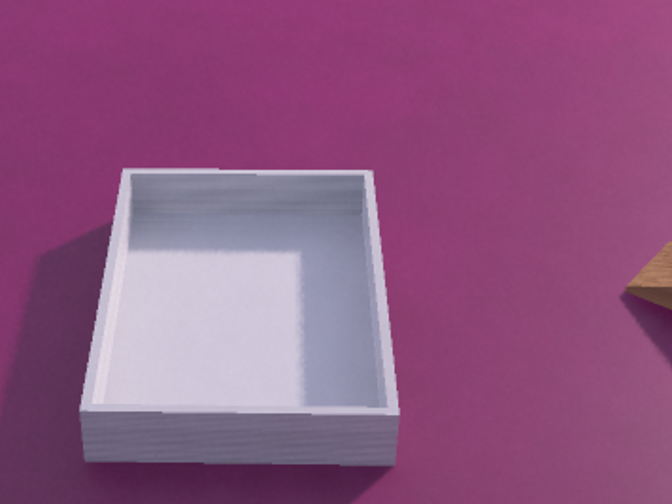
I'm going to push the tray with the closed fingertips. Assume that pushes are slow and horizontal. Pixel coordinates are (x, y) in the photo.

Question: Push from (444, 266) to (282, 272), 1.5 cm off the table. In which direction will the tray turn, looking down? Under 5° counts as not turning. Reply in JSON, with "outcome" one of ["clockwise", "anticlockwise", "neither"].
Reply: {"outcome": "anticlockwise"}
